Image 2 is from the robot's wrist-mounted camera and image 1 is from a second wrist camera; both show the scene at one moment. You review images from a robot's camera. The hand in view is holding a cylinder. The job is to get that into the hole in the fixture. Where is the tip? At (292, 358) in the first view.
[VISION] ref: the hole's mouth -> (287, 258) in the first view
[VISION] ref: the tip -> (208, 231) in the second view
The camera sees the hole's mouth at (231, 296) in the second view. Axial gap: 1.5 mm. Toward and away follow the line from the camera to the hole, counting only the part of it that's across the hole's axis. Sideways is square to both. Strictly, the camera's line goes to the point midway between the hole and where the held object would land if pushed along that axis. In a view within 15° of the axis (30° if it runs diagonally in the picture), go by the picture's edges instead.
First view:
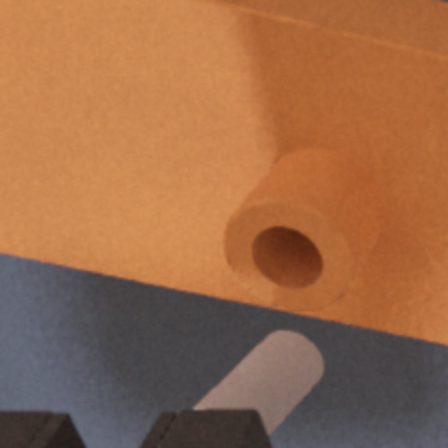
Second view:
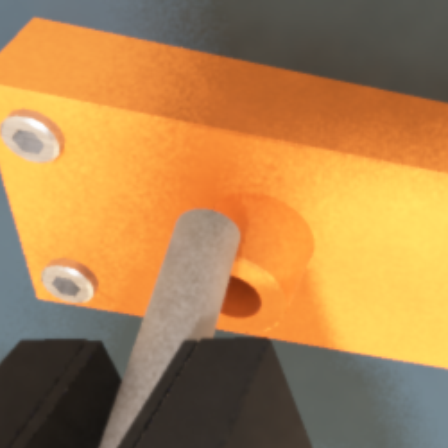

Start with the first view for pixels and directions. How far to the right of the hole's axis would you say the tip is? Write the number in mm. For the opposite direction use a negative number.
+5.6

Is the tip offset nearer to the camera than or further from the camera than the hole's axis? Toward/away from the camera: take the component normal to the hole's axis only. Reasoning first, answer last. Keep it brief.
The first view: tip at (292, 358), hole at (287, 258)
The second view: tip at (208, 231), hole at (231, 296)
Let g be the gap along the axis, d the offset away from the first view's camera, and s the offset to the right in the first view
s ≈ 5.6 mm
In the first view it looks 8.2 mm out along the axis: 0.57 g + 0.82 d - 0.03 s = 8.2
In the second view it looks -5.4 mm out along the axis: 0.73 g - 0.68 d - 0.05 s = -5.4
Solving: g = 1.5 mm, d = 9.2 mm
=> further

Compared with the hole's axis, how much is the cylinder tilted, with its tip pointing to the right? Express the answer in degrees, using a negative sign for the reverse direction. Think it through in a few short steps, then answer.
Tip at (292, 358)
10 mm back along its center line: (243, 409)
If it were straight, that would be at (258, 414)
The difference has a component of 14.5 px to the left
At about 11.23 px/mm, that's 14.5 / 11.23 = 1.3 mm
Its tail end leans asin(1.3 / 10) = 7° that way, so its tip points to the right
=> +7

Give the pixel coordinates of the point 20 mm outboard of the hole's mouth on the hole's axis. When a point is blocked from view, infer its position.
(208, 368)

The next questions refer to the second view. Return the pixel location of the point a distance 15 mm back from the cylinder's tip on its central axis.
(178, 328)

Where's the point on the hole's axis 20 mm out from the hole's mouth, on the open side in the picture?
(167, 421)

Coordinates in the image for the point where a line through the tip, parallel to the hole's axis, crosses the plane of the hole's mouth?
(212, 223)

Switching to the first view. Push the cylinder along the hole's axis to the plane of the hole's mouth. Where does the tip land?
(297, 351)
